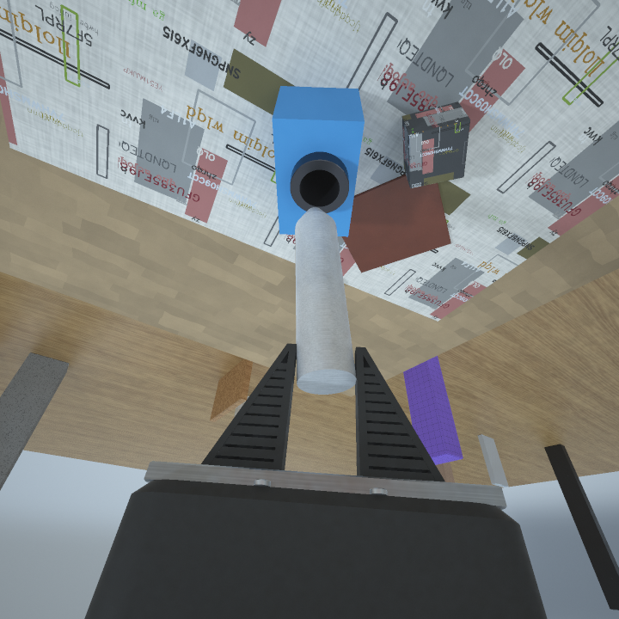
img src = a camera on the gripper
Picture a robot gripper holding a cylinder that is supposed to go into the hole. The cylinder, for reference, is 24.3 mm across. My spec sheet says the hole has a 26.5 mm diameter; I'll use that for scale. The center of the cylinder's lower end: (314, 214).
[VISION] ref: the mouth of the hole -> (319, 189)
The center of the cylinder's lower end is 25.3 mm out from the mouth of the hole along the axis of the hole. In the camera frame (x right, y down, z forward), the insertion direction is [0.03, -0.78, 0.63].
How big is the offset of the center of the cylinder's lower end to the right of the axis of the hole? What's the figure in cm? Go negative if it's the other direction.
-0.26
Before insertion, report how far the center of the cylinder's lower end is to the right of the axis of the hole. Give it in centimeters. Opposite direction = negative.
-0.26
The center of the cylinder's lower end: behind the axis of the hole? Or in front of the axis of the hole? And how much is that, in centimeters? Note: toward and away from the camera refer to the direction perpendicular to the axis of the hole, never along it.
Behind, 0.19 cm
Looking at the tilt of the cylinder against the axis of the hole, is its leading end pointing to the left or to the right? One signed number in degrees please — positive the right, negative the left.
-4
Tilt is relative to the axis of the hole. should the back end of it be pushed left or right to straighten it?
left
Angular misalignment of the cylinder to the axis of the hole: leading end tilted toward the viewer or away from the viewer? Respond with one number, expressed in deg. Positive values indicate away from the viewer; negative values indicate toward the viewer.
-2
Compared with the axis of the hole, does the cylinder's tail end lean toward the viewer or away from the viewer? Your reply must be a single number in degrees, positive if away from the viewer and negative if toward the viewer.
2
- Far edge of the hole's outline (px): (318, 206)
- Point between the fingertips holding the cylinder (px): (325, 349)
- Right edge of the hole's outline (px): (339, 189)
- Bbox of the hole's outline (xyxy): [299, 169, 339, 206]
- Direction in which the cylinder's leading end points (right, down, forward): [-0.03, -0.80, 0.60]
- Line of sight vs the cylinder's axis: 36°
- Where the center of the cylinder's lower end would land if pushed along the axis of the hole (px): (315, 191)
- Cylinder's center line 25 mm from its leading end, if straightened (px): (313, 240)
